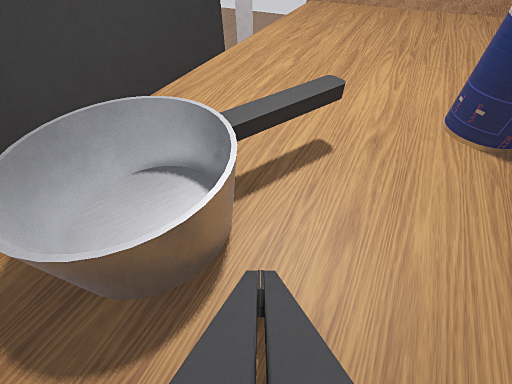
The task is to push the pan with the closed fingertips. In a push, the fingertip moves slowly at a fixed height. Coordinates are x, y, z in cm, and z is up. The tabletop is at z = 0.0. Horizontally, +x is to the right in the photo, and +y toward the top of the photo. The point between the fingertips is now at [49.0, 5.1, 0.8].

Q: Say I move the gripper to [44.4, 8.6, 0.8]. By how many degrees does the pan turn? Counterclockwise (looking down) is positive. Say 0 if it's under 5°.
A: 0

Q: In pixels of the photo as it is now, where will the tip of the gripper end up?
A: [195, 234]

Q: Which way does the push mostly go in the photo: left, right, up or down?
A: left
